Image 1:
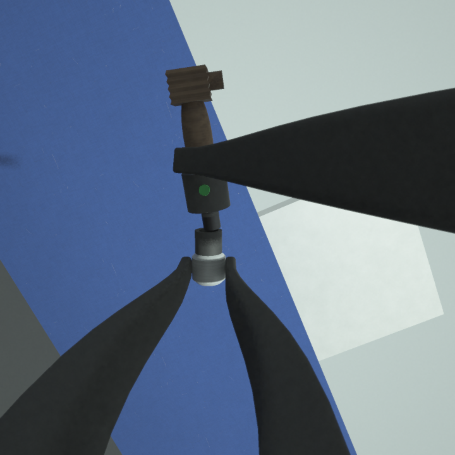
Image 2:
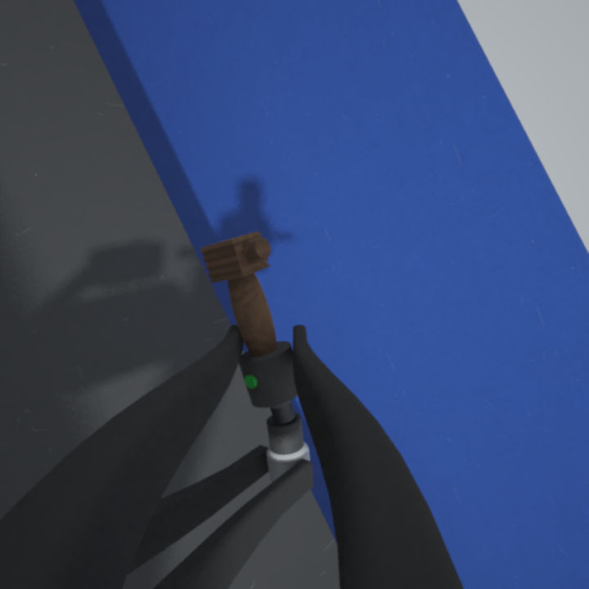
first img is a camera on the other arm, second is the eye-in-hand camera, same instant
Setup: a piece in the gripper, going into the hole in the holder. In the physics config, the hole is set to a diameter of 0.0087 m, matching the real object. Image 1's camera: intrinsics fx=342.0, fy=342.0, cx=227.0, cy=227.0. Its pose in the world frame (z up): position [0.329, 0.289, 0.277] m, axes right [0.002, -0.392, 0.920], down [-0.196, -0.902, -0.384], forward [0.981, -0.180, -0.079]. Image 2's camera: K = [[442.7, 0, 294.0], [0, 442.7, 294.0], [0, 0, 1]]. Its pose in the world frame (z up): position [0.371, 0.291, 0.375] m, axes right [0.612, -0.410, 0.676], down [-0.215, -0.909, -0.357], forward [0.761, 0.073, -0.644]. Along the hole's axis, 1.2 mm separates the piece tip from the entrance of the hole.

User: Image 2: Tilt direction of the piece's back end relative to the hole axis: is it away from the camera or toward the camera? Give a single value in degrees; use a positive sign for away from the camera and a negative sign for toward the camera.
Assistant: 1
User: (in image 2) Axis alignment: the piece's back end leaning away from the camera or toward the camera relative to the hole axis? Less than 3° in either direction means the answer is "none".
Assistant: none
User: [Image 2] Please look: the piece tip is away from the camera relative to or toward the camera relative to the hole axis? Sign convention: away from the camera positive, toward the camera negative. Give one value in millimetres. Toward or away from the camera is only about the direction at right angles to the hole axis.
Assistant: -2
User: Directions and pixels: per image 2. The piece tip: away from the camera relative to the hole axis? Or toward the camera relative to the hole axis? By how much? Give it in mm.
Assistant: toward, 2 mm
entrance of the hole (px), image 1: x=208, y=230
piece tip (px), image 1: x=212, y=228
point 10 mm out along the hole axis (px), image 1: x=208, y=207
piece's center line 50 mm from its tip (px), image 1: x=193, y=108
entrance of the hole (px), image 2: x=283, y=419
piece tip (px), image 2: x=284, y=418
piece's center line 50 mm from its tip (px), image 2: x=242, y=281
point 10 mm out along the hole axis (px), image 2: x=280, y=392
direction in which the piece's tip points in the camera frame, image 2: [0.27, 0.95, 0.17]
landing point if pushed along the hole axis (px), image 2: x=285, y=421
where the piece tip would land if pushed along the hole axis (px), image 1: x=212, y=230
